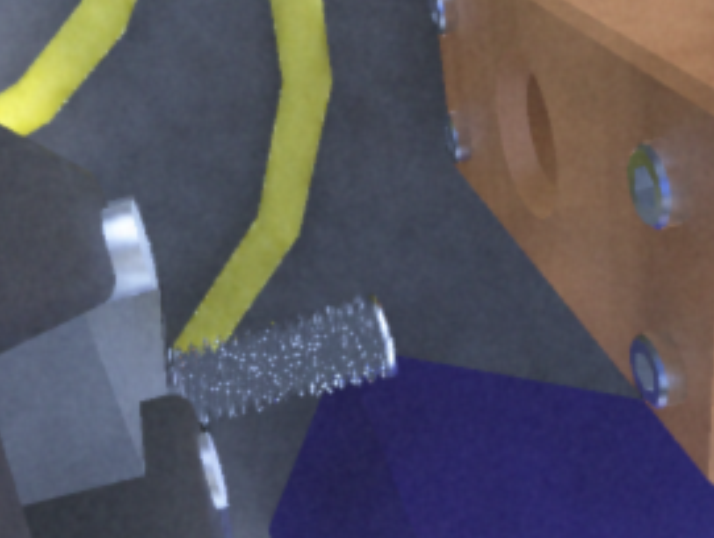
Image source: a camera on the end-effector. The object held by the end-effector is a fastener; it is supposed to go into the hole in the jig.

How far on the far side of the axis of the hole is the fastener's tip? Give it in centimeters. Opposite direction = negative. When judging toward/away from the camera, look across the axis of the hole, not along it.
1.2

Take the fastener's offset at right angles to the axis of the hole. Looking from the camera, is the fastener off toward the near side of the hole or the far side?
Far side

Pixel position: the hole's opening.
(524, 136)

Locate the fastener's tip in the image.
(384, 334)

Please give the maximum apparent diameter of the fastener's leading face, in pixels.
86 px

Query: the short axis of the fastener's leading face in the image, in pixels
10 px

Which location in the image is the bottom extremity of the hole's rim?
(539, 195)

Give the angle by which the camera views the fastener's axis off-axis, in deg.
83°

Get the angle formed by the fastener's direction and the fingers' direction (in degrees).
89°

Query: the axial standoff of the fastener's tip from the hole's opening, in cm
1.2 cm

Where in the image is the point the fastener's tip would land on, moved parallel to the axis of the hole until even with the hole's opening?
(521, 297)
